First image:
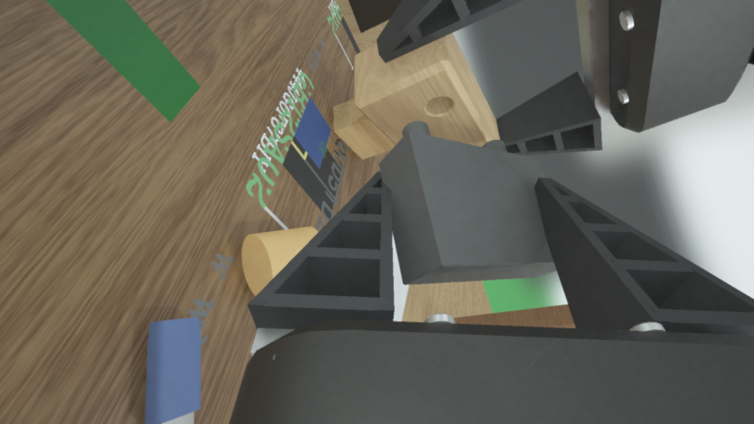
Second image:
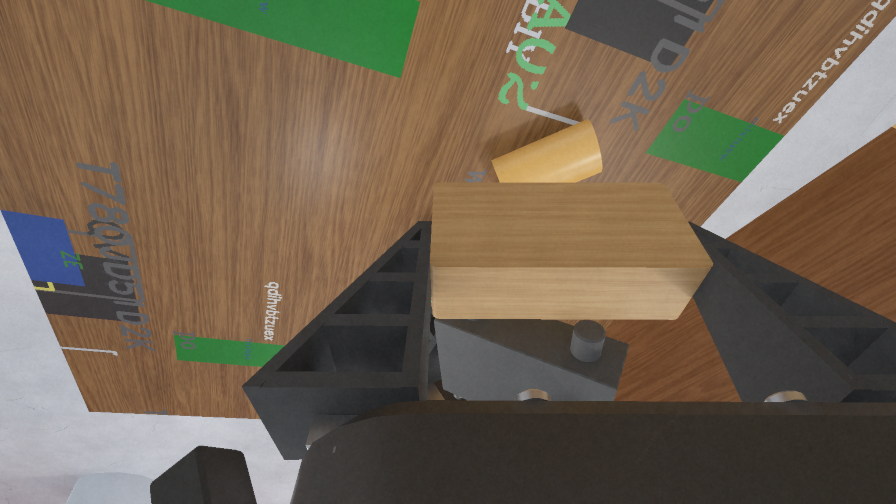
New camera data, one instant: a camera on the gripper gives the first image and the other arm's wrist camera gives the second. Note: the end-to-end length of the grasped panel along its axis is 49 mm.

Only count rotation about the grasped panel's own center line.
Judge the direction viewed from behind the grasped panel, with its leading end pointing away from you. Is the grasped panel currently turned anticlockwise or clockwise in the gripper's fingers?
clockwise
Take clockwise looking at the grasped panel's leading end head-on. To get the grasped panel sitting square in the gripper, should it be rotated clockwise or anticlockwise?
clockwise
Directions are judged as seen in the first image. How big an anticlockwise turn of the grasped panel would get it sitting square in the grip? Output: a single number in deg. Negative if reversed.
27.8
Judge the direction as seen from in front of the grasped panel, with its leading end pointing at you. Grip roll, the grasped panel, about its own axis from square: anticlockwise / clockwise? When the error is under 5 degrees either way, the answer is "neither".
anticlockwise
